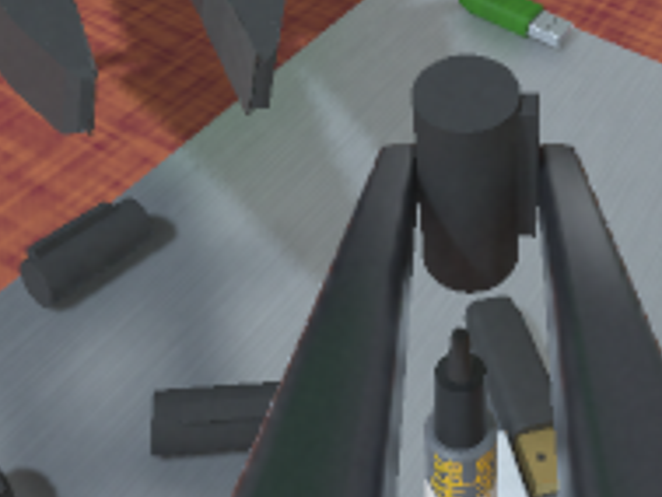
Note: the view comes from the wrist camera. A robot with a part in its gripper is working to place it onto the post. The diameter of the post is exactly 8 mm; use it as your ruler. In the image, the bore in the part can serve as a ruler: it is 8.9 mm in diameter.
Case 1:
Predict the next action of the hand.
Tilt the part's back end 11.2° away from the camera, pivoting on its leading end. Shift the part 2 mm left and 2 mm toward the camera. Then slide it straight on.
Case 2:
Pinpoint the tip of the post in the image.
[460, 333]
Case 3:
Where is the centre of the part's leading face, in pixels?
[470, 253]
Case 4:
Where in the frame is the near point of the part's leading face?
[471, 294]
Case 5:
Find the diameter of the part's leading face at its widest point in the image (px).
96 px
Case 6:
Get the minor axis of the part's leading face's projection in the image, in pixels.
80 px
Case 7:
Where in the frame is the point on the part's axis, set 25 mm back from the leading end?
[466, 120]
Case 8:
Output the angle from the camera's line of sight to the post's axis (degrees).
44.6°
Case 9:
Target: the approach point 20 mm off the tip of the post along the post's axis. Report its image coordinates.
[459, 215]
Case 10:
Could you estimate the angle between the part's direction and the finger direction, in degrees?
78.8°
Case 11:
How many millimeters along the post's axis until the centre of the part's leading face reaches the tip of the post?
12 mm
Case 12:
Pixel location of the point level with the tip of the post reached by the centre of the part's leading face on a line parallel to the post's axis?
[471, 321]
